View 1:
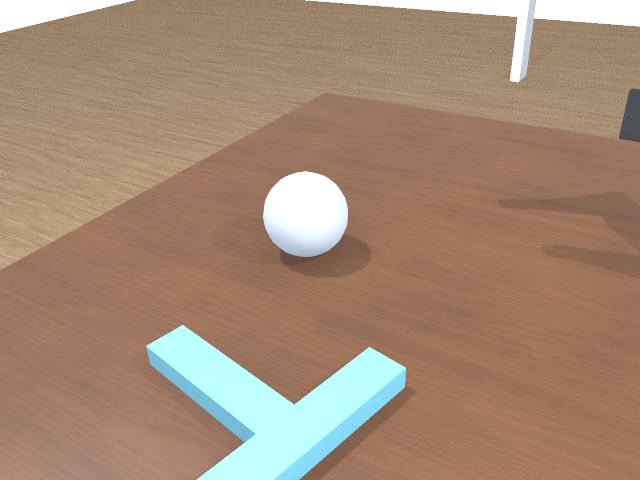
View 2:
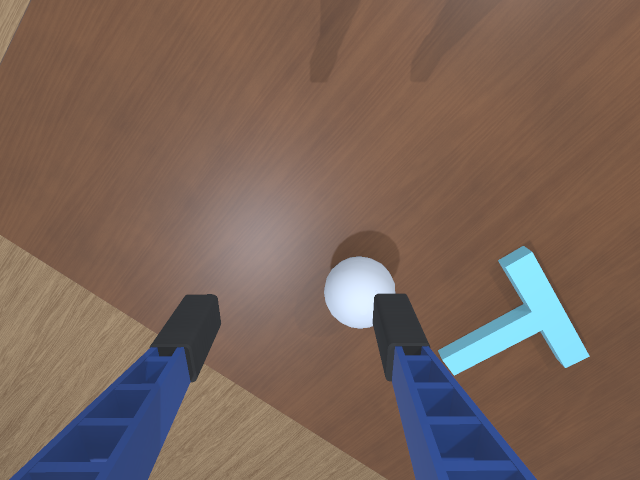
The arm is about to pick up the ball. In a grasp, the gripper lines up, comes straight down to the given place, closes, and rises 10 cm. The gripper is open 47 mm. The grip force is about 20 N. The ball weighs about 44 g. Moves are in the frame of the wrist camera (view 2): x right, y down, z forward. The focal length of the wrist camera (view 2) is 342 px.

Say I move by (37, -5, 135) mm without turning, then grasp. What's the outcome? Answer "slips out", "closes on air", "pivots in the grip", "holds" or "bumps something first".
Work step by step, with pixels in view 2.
Open fingertips: (329, 263) and (396, 262)
Their height above the table: 29 mm
Way in: clear.
The fingers overlap it by 12 mm from their tips.
They meet a corner or a slope.
That's too steep for friction to hold.
Answer: slips out

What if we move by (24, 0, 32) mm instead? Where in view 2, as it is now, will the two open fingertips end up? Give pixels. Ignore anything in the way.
(302, 294) and (419, 293)

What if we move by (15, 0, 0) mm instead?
(270, 310) and (423, 309)
